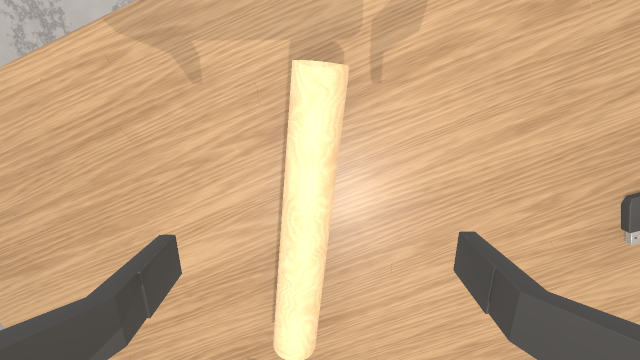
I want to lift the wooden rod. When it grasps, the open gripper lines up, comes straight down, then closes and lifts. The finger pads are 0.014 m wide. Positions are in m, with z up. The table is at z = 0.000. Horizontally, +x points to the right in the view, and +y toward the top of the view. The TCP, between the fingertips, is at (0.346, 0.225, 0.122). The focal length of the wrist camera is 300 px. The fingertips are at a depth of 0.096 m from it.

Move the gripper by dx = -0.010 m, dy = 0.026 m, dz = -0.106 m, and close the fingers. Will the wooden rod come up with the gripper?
Yes.

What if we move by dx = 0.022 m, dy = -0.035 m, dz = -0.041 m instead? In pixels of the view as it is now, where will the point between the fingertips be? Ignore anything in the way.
(362, 270)

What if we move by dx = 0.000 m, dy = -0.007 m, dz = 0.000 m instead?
(317, 272)

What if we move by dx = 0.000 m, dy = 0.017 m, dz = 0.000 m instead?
(317, 203)

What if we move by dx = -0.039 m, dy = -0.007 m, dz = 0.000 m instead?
(198, 271)

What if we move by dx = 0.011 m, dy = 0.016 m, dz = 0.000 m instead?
(353, 205)

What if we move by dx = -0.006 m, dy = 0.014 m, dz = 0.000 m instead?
(299, 213)

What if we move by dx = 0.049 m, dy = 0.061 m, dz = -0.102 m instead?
(400, 67)
